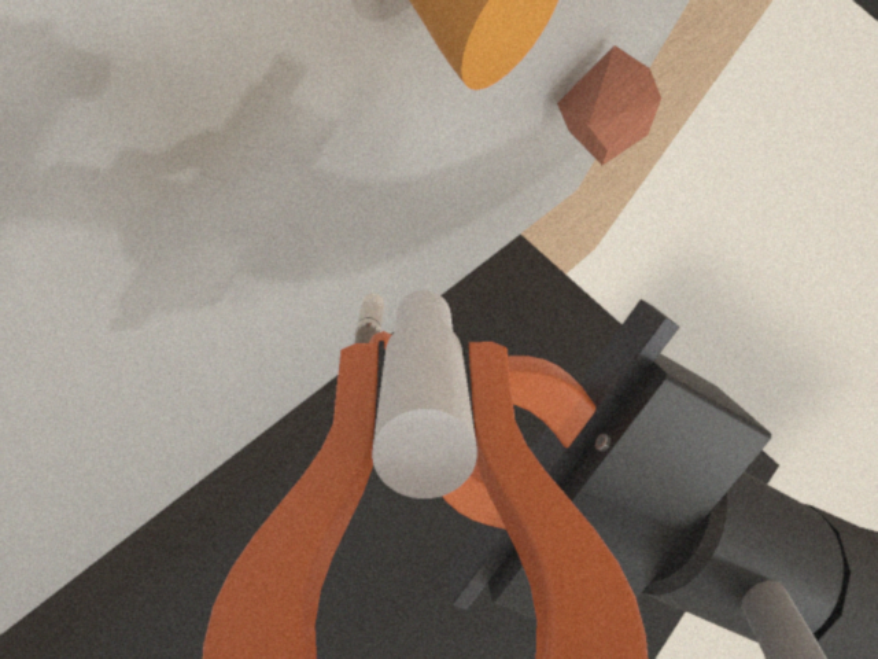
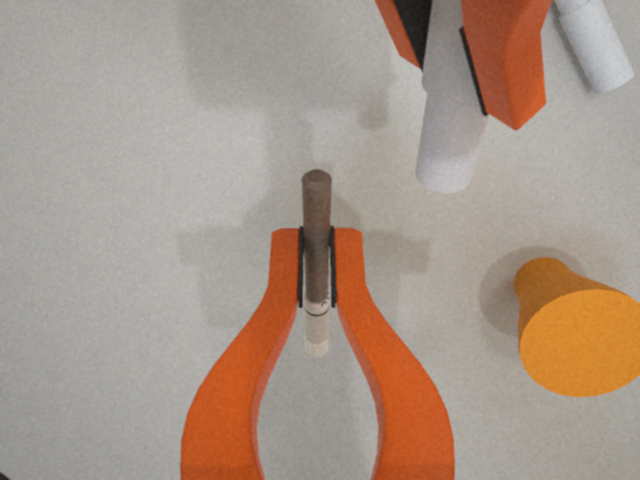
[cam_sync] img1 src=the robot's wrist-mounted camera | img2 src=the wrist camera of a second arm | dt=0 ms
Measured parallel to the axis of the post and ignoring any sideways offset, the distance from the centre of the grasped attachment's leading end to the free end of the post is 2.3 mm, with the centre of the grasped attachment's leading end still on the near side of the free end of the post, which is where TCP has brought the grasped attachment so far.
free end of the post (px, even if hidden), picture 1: (355, 403)
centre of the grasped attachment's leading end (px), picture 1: (423, 315)
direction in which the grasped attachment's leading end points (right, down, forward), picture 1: [-0.03, -0.37, 0.93]
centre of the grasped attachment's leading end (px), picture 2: (443, 174)
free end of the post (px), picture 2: (316, 175)
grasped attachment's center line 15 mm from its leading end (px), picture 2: (455, 118)
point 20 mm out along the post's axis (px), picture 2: (316, 99)
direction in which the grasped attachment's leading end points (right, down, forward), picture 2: [0.04, 0.65, 0.76]
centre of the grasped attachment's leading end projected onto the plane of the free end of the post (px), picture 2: (440, 182)
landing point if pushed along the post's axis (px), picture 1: (423, 312)

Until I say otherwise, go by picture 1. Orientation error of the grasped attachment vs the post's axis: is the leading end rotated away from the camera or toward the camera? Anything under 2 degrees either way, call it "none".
toward

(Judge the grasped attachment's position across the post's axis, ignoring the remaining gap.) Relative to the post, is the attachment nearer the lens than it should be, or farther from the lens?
Nearer

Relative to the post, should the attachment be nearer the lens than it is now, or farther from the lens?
Farther
